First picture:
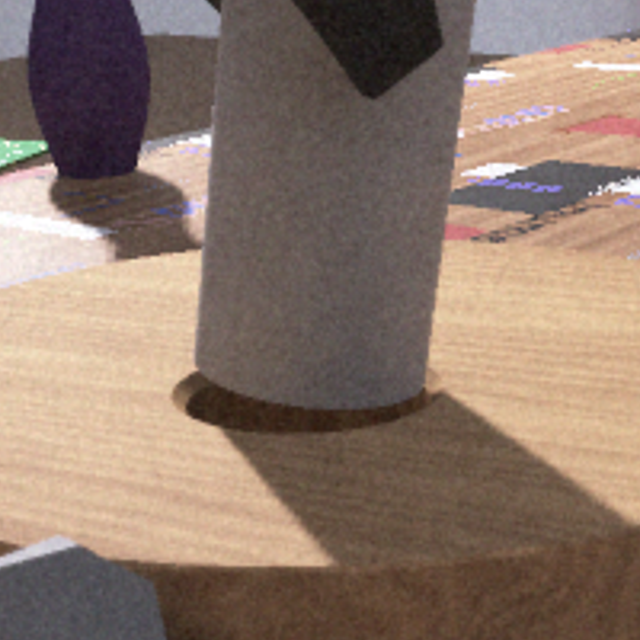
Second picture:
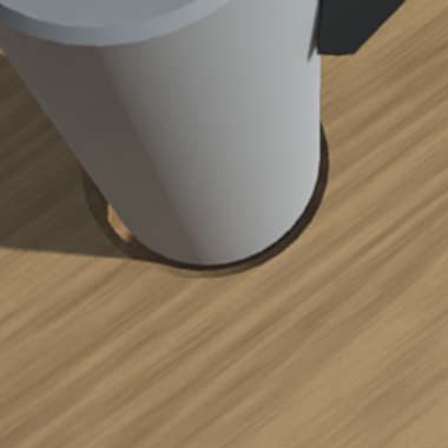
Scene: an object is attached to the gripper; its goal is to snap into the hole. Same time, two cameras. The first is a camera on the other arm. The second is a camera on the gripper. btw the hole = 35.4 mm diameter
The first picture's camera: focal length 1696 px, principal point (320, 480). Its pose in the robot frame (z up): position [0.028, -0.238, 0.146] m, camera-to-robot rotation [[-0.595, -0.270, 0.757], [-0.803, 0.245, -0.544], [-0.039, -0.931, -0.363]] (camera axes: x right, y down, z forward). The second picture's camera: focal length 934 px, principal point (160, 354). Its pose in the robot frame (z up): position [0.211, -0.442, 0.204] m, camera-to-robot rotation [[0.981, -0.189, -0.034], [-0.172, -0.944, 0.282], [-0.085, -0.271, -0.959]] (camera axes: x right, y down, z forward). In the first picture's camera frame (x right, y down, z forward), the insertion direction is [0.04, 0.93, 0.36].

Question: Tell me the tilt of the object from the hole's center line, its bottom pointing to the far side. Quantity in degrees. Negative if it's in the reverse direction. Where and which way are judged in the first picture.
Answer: +1

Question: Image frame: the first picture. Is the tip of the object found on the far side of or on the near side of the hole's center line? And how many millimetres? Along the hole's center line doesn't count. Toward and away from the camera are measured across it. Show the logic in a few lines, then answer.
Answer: The first picture: bottom at (309, 368), hole at (307, 388)
The second picture: bottom at (210, 159), hole at (204, 161)
Let g be the gap along the axis, d the offset away from the first picture's camera, and s the offset to the right in the first picture
s ≈ 0.4 mm
In the first picture it looks 2.8 mm out along the axis: 0.95 g + 0.31 d = 2.8
In the second picture it looks 1.0 mm across the axis (right is positive): 0.87 d - 0.49 s = 1.0
Solving: g = 2.5 mm, d = 1.4 mm
Final answer: Far side, 1.4 mm

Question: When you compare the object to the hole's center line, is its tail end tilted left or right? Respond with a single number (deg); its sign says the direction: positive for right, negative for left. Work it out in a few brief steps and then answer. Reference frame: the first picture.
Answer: Bottom at (309, 368)
30 mm back along its center line: (331, 162)
If it were straight, that would be at (300, 161)
The difference has a component of 30.6 px right
At about 7.24 px/mm, that's 30.6 / 7.24 = 4.2 mm
Its tail end leans asin(4.2 / 30) = 8° that way, so its bottom points left
Final answer: +8
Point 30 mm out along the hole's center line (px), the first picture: (298, 181)
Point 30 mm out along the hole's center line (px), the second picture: (194, 51)
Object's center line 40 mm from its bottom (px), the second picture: (170, 34)
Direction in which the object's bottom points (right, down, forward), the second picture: [0.16, 0.15, 0.97]
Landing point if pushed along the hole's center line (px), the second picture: (210, 167)
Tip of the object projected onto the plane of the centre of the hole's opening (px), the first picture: (310, 385)

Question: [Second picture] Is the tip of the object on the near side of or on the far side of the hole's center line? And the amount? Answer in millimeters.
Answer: Near side, 1.0 mm

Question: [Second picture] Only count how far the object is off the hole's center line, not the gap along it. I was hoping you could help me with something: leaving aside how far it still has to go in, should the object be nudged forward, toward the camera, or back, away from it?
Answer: back
